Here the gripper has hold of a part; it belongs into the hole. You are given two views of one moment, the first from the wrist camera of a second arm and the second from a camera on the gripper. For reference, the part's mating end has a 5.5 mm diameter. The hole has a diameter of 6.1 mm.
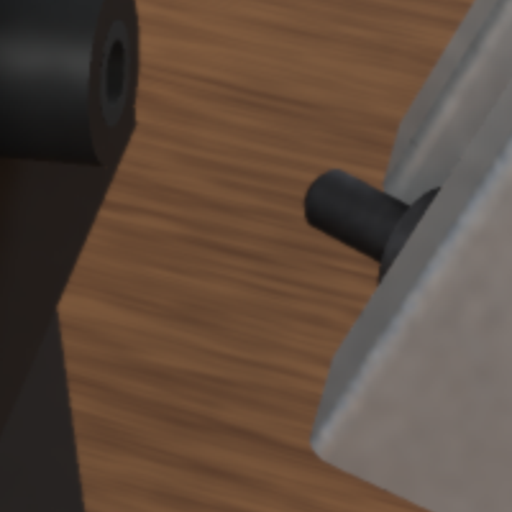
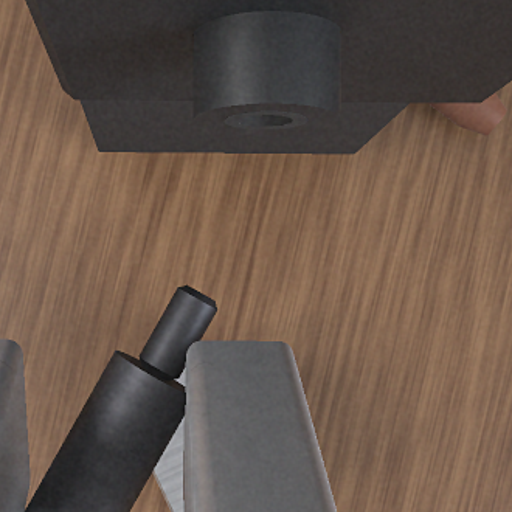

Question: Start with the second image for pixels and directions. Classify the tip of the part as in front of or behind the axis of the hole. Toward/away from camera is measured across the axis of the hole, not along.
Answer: Behind
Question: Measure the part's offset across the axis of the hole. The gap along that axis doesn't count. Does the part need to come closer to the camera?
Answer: Yes.
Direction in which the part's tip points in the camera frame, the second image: [0.49, -0.87, -0.04]
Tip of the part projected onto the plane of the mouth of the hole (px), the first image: [100, 173]
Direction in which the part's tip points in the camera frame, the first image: [-0.79, -0.41, 0.46]
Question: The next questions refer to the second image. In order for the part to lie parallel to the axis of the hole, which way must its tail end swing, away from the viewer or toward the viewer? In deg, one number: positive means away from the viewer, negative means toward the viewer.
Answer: -1
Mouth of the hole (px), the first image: [115, 73]
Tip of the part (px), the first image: [318, 193]
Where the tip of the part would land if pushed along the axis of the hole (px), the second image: [202, 130]
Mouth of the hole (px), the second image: [265, 120]
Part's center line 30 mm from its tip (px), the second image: [78, 510]
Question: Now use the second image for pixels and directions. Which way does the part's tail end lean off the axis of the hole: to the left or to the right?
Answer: Left
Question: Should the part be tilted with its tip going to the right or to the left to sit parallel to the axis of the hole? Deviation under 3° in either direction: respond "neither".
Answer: Left
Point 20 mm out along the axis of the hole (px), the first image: [339, 92]
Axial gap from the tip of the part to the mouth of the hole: 19.3 mm
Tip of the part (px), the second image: [201, 292]
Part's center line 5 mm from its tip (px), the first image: [363, 217]
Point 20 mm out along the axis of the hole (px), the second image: [264, 297]
